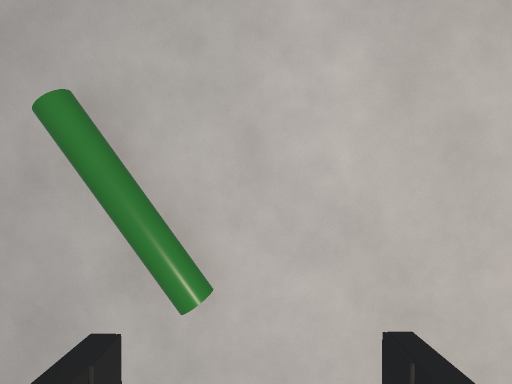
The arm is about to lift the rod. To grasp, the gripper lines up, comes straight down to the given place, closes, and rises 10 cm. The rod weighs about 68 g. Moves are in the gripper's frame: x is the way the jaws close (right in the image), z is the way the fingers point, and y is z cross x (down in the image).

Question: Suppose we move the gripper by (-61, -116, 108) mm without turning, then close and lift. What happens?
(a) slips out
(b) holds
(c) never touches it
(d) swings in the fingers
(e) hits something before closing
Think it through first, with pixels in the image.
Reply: Open fingertips: (90, 98) and (225, 98)
Their height above the table: 3 mm
Way in: a finger hits the rod at (55, 104).
Answer: e

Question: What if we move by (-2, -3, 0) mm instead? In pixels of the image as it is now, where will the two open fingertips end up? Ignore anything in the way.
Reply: (116, 350) and (376, 348)

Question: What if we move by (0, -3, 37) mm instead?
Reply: (153, 309) and (350, 308)

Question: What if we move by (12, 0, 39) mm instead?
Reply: (181, 315) and (375, 314)

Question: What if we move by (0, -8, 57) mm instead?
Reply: (165, 285) and (338, 284)

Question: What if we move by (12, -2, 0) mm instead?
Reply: (157, 354) and (416, 352)

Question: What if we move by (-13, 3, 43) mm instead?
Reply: (129, 319) and (318, 318)
